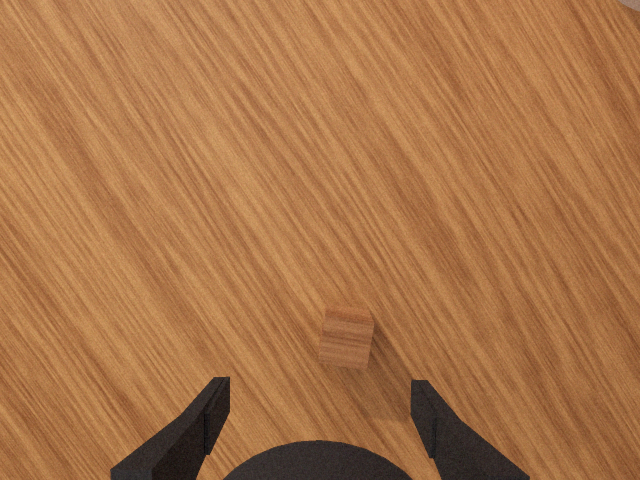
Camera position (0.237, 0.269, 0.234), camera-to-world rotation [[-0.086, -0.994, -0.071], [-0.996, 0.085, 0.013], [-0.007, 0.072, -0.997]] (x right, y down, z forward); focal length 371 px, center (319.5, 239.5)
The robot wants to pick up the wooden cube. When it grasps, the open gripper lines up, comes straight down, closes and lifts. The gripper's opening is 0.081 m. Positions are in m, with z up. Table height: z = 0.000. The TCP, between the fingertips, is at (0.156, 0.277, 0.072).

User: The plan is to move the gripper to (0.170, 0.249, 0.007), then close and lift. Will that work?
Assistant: Yes

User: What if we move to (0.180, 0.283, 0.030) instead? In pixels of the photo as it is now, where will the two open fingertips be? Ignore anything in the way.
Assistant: (234, 317) and (379, 319)

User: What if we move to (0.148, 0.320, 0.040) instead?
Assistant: (167, 385) and (317, 387)

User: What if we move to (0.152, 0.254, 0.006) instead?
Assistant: (294, 346) and (423, 348)

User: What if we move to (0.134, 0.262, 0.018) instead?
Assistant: (282, 383) and (417, 385)

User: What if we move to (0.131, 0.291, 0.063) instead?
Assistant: (213, 436) and (381, 439)

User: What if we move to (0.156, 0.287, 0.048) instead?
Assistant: (222, 372) and (379, 374)

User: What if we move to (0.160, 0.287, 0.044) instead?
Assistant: (225, 362) and (379, 365)
